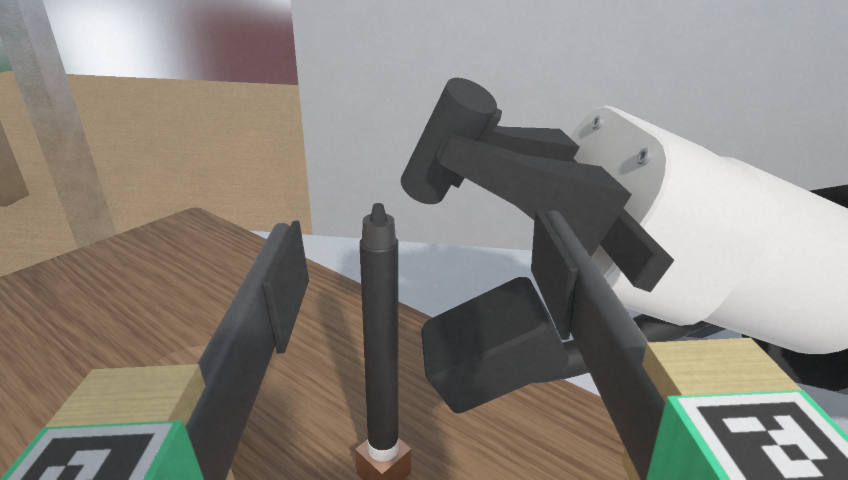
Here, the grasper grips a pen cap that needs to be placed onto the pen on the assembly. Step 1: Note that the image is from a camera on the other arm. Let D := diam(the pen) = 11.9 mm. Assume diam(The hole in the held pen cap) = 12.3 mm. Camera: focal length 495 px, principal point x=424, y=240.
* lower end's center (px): x=422, y=187
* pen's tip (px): x=378, y=205
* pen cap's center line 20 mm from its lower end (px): x=447, y=141
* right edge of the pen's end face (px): x=383, y=205
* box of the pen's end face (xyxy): [372, 202, 383, 207]
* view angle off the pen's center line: 65°
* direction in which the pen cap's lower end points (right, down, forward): [-0.38, 0.62, 0.68]
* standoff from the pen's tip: 6.2 mm
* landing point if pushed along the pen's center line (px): x=421, y=204
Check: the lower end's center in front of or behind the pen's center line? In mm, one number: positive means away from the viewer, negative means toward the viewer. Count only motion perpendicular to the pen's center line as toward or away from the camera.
0.6
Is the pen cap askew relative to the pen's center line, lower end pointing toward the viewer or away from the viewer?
away
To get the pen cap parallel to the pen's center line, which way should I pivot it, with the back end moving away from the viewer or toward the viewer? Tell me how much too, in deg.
19° away
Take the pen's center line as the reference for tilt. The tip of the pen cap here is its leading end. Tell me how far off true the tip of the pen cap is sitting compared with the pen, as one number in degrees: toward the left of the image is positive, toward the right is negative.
20°
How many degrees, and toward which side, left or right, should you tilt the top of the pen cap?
20 degrees, left
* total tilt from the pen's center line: 27°
